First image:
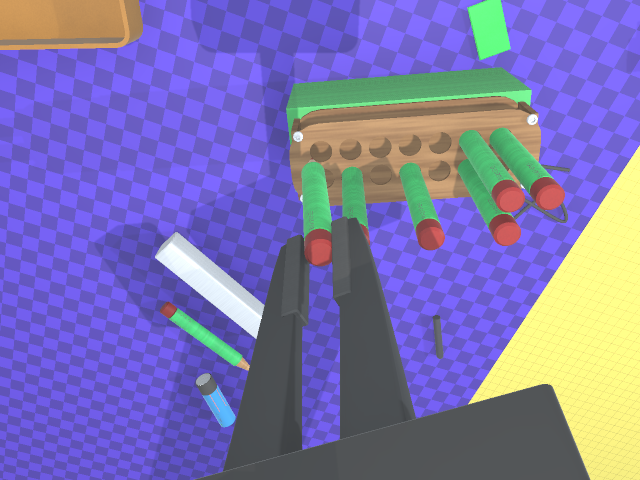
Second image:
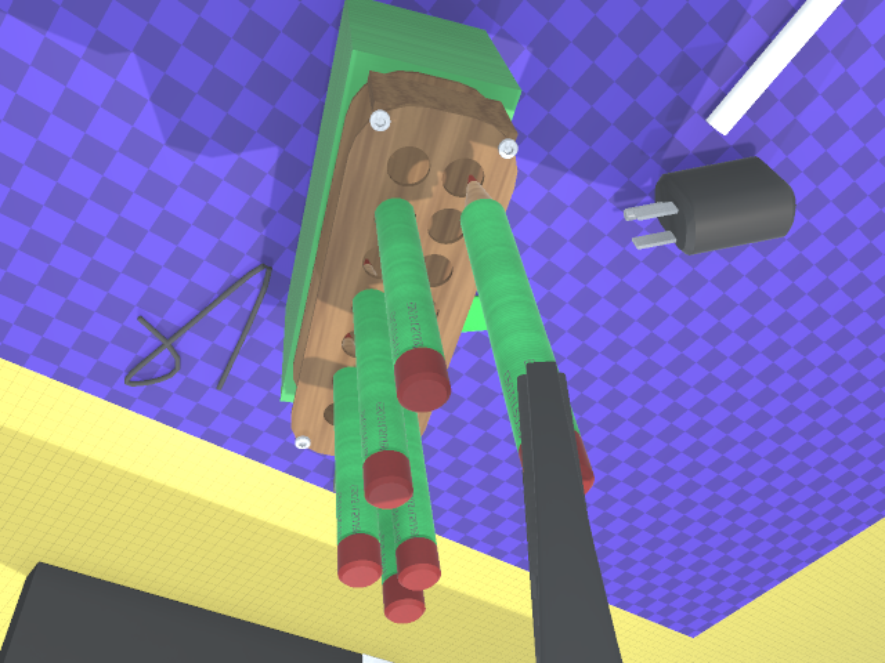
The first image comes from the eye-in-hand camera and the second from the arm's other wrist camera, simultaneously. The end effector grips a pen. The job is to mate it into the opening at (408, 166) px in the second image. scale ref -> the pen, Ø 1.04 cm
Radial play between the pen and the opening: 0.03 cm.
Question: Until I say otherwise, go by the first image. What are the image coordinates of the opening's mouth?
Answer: (323, 178)
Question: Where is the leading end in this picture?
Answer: (311, 159)
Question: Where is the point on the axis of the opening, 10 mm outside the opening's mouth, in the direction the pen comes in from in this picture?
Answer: (323, 186)
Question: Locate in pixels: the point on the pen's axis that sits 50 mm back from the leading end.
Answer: (315, 201)
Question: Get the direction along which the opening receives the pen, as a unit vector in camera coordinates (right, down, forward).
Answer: [0.03, -0.48, 0.88]
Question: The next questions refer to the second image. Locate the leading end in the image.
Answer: (470, 176)
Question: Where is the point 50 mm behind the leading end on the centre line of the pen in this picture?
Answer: (509, 308)
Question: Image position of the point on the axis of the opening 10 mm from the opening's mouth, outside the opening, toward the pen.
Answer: (412, 185)
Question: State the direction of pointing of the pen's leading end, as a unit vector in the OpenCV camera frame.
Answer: [-0.12, -0.66, 0.74]
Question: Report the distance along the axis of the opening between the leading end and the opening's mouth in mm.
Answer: 8 mm
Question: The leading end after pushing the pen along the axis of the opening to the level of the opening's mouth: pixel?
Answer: (465, 162)
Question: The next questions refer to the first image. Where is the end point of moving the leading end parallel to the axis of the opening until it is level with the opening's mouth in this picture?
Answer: (312, 153)
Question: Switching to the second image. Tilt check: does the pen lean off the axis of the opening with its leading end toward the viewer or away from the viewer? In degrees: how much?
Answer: Toward, 3.9 degrees
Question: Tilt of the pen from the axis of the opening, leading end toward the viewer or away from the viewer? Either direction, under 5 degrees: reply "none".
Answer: none
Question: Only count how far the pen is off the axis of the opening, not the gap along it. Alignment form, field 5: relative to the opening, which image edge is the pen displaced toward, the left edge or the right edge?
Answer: Right edge
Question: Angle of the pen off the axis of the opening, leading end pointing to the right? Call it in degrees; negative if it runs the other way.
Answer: 1.5
